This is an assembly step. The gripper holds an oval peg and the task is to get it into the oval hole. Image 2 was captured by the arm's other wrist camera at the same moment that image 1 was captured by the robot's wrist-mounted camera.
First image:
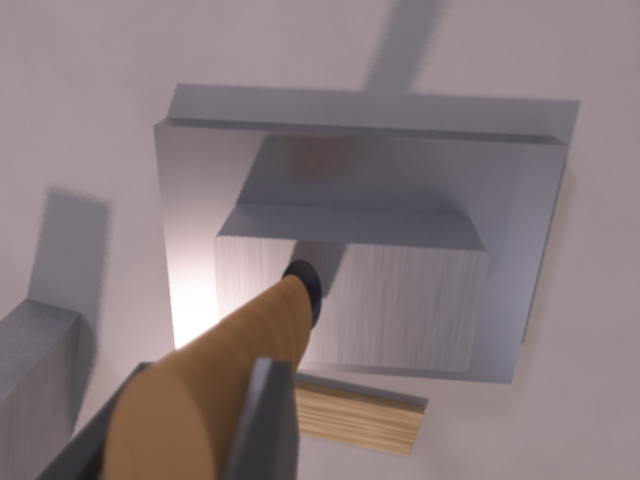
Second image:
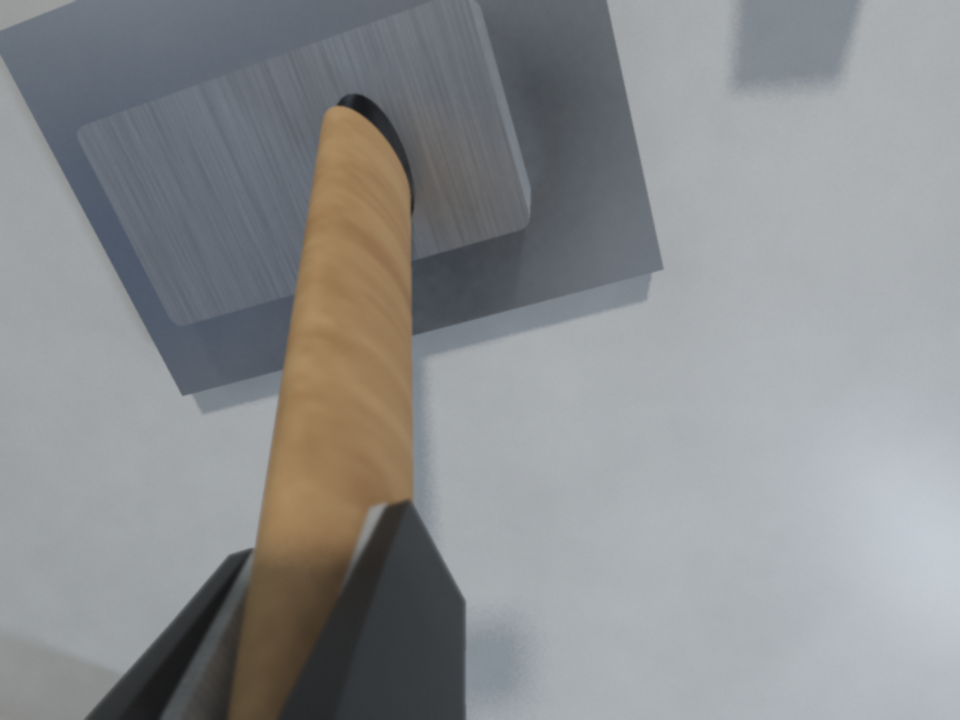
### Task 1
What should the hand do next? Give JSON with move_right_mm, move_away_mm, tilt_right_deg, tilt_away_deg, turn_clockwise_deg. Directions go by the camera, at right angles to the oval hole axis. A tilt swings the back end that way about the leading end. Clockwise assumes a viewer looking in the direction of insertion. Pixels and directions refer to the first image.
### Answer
{"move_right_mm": 1.3, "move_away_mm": -1.4, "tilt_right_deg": 5, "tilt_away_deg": 23, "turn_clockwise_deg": 6}
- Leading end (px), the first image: [292, 317]
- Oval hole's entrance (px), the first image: [300, 298]
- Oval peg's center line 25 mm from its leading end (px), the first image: [281, 332]
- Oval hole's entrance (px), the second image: [373, 166]
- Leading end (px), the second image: [368, 166]
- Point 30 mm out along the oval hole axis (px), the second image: [339, 194]
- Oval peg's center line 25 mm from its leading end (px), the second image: [363, 241]
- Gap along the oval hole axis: 10 mm
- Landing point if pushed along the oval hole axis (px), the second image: [378, 158]
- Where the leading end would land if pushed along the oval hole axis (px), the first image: [296, 301]
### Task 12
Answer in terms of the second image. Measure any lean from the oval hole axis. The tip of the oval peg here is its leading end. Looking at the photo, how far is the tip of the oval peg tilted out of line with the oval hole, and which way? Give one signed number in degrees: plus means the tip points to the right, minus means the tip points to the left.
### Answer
-8°
